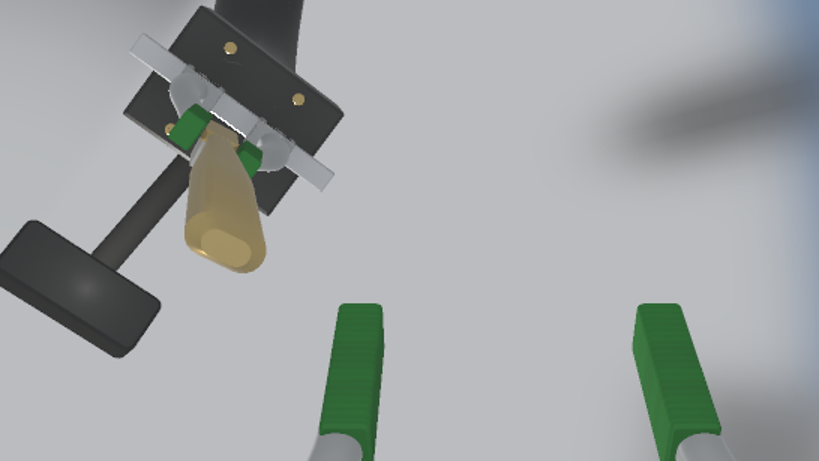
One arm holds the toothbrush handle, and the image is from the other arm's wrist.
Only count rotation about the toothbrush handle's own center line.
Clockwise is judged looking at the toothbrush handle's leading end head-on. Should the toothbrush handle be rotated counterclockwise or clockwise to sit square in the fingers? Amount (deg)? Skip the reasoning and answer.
7.6° clockwise
